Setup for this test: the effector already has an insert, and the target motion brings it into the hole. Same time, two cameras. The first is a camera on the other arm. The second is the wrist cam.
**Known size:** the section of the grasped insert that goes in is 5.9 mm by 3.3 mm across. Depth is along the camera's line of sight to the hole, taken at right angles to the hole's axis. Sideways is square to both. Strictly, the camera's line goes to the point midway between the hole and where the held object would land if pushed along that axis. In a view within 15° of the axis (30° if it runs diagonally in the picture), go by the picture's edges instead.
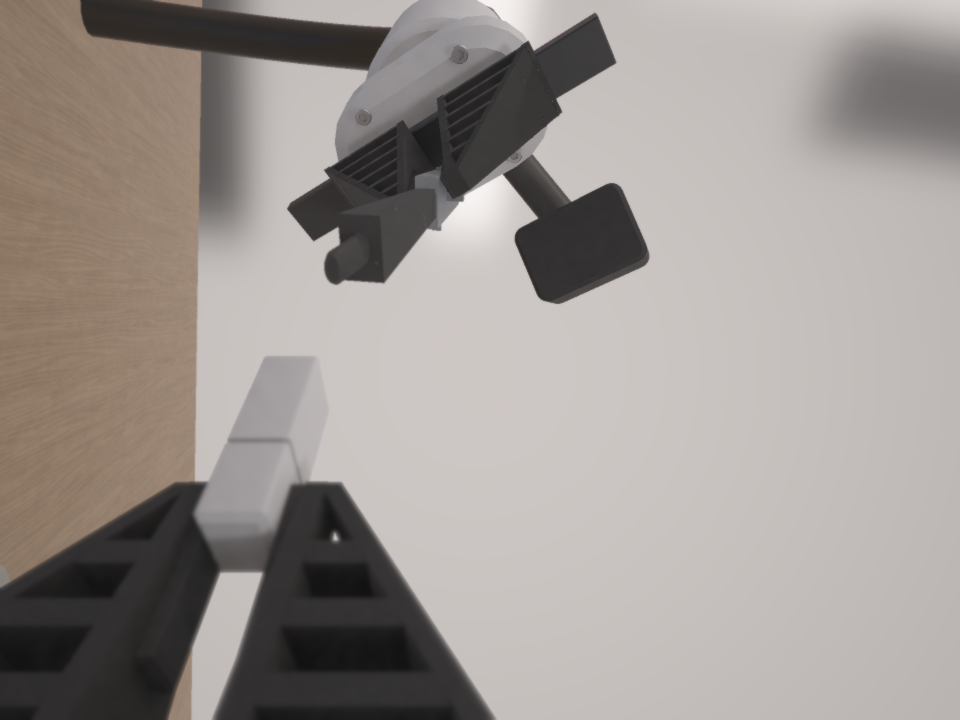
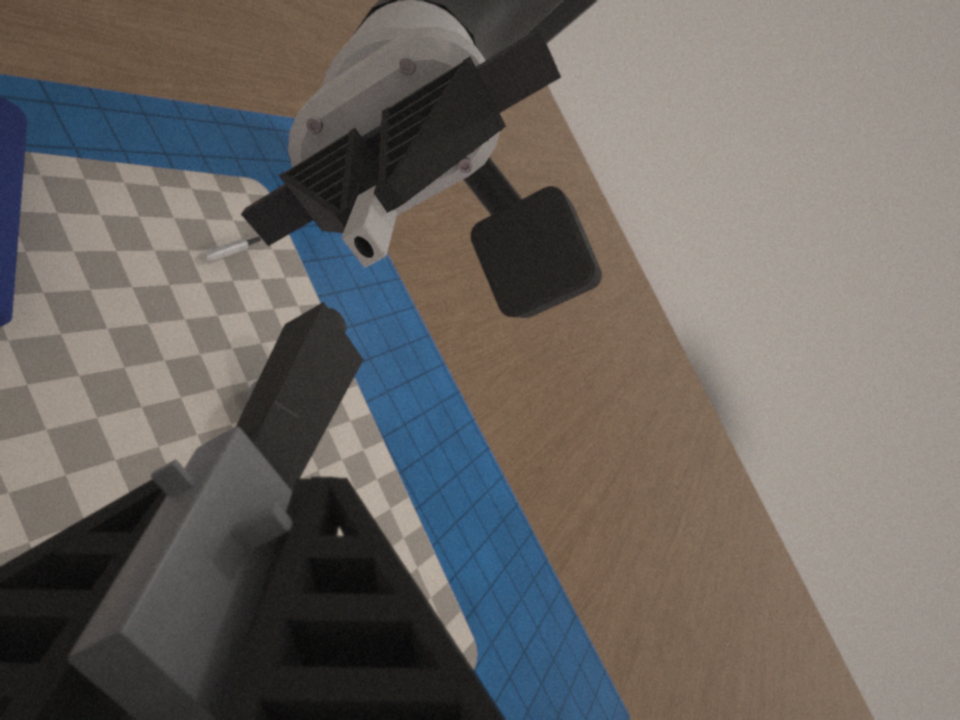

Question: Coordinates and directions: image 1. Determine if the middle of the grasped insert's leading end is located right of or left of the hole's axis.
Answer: left
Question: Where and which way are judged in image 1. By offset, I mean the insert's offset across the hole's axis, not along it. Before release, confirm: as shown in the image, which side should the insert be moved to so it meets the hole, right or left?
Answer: Right
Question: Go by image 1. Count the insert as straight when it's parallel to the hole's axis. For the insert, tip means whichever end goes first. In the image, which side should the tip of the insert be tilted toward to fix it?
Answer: Right
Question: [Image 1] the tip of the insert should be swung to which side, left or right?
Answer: right
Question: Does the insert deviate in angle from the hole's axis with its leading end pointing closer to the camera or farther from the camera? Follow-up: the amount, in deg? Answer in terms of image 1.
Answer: 7° closer
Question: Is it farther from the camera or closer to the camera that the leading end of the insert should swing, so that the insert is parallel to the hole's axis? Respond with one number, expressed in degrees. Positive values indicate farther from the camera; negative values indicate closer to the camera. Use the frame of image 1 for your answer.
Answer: 7
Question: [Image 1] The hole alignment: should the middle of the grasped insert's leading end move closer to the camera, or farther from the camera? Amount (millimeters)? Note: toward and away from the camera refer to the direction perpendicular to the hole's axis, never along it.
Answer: 0.5 mm closer
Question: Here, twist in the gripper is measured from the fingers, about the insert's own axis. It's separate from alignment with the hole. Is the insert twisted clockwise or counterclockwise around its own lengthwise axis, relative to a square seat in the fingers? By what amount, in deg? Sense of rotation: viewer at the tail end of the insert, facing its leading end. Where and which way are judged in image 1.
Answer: 30° counterclockwise
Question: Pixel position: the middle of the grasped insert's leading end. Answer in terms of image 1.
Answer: (331,269)
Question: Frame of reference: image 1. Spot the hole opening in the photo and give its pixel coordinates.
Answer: (298,383)
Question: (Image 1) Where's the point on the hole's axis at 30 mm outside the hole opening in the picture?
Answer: (340,265)
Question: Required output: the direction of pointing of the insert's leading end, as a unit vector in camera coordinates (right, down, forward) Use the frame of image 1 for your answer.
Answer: [-0.19, 0.43, -0.88]
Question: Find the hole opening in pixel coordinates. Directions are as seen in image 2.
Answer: (363,247)
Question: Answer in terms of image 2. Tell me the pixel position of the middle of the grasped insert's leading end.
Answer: (336,319)
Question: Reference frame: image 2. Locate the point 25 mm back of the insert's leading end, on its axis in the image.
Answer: (311,368)
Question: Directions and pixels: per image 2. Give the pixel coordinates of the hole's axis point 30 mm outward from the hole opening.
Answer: (340,320)
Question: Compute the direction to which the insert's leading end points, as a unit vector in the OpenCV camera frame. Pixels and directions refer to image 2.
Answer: [-0.06, -0.38, 0.92]
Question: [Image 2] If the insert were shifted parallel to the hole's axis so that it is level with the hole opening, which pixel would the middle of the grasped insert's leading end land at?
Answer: (359,249)
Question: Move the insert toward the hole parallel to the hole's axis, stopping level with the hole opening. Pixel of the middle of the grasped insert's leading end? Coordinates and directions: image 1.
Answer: (288,383)
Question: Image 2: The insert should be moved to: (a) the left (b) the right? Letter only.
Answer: b
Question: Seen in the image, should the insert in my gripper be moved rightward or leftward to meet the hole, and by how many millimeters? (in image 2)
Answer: Rightward, 0.8 mm
